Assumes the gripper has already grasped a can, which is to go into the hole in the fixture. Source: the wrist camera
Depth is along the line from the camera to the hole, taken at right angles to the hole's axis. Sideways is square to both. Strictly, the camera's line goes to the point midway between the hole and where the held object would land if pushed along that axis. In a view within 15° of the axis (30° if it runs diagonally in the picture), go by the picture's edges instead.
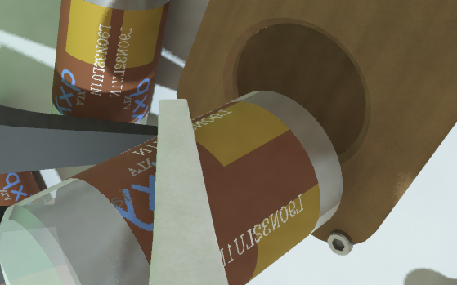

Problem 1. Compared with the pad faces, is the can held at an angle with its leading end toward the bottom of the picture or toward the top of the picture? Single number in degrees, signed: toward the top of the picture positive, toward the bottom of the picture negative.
0.0
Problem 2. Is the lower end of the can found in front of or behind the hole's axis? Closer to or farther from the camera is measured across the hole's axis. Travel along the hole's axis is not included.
Behind
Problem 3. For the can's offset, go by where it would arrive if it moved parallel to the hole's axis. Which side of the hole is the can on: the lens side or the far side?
the far side
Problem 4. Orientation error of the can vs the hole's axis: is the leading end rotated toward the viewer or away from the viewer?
Toward
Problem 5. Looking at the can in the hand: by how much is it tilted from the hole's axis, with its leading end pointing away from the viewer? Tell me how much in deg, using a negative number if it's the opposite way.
-9.2
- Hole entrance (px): [290, 96]
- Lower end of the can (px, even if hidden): [284, 156]
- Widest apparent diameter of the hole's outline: 150 px
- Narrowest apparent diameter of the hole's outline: 122 px
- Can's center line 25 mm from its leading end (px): [219, 195]
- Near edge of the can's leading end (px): [322, 128]
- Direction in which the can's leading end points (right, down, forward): [0.75, -0.26, 0.60]
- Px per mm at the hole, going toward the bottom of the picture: 3.8
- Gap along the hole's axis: 5.6 mm
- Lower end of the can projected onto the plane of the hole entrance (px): [293, 148]
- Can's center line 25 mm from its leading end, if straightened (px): [233, 197]
